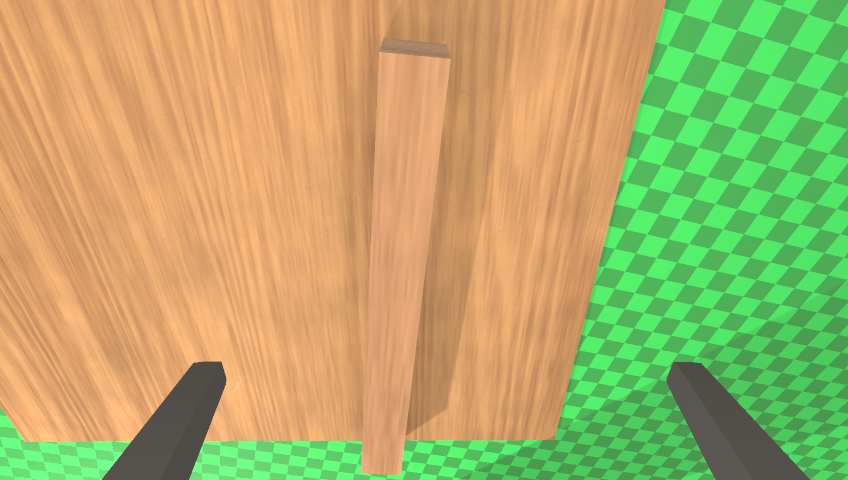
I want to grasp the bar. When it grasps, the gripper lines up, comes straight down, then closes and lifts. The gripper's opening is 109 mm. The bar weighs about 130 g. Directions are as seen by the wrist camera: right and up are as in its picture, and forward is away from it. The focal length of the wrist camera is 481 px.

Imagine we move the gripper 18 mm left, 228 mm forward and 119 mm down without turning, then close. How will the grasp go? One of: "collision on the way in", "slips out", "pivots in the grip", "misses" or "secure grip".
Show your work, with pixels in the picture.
Open fingertips: (331, 449) and (483, 449)
Their height above the table: 10 mm
Way in: clear.
The fingers overlap it by 19 mm from their tips.
Width at the pads: 26 mm
Once gripped, the pads press on it head-on.
Weight: about 130 g
Center of mass: (394, 307), 137 mm horizontally from the middle of where it's gripped
The pads can hold that.
Answer: secure grip

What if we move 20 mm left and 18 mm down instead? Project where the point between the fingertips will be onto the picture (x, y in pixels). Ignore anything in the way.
(366, 444)

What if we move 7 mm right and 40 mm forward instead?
(464, 337)

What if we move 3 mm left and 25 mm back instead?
(441, 405)
